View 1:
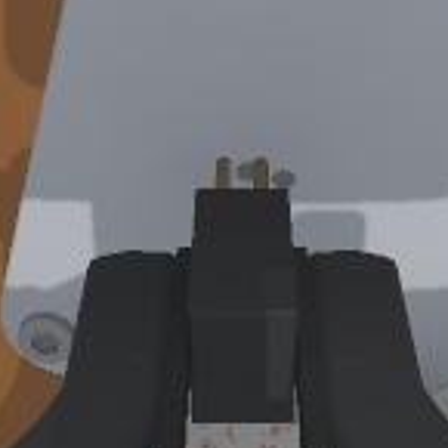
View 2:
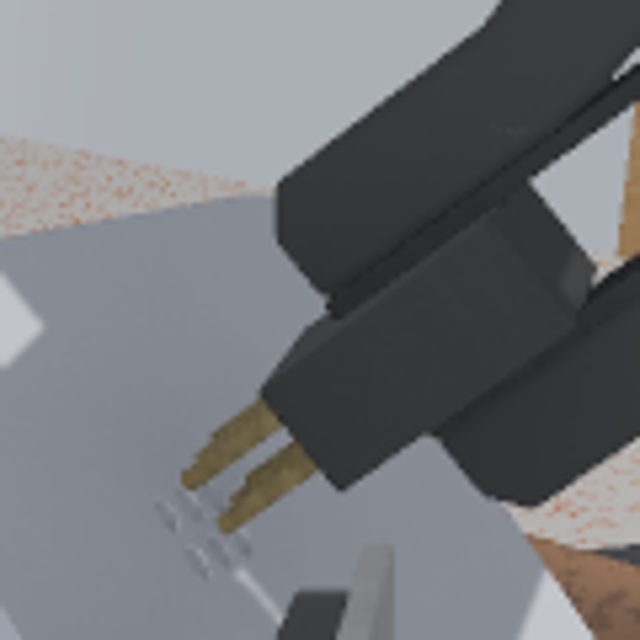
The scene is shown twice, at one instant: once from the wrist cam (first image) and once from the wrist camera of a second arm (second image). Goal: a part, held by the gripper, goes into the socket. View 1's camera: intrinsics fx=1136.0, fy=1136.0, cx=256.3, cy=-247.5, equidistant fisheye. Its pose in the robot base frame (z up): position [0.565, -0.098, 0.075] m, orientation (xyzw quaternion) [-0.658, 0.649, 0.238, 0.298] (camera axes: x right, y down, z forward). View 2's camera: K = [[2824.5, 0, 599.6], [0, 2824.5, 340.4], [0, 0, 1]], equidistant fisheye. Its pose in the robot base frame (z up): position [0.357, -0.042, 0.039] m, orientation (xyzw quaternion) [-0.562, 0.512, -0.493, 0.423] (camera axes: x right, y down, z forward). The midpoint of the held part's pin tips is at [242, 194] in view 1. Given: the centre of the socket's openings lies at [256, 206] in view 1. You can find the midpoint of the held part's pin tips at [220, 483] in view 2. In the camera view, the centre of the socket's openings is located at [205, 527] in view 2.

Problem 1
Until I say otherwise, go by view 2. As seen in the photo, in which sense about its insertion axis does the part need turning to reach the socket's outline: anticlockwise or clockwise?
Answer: clockwise
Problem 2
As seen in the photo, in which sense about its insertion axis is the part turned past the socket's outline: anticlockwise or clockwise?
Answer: anticlockwise
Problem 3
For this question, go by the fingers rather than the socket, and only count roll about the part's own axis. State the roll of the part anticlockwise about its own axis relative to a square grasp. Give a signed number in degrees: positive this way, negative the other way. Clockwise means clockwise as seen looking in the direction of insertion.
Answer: 0
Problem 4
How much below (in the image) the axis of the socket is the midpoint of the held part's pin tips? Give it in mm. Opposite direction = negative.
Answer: -2
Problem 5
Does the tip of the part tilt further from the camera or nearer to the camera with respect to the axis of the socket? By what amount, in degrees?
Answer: further, 1°
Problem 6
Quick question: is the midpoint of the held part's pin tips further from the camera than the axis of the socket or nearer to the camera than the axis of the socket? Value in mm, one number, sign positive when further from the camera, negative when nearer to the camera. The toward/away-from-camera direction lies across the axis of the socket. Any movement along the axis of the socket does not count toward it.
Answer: 2
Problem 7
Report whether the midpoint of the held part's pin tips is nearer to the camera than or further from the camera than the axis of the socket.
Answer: further
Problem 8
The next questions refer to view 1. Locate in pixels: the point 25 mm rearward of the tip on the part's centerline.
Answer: [242, 357]
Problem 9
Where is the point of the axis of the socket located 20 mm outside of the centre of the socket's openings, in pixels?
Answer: [260, 328]
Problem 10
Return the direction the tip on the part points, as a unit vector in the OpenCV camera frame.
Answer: [-0.01, -0.15, 0.99]
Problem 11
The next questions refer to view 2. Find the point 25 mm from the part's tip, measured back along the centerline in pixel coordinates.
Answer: [524, 262]
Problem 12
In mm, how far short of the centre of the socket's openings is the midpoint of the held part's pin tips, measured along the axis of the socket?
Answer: 2 mm
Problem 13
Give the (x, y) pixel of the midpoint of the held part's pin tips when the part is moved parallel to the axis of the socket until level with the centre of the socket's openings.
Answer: [201, 496]
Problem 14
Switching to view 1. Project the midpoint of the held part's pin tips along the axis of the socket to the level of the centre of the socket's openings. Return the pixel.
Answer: [242, 186]
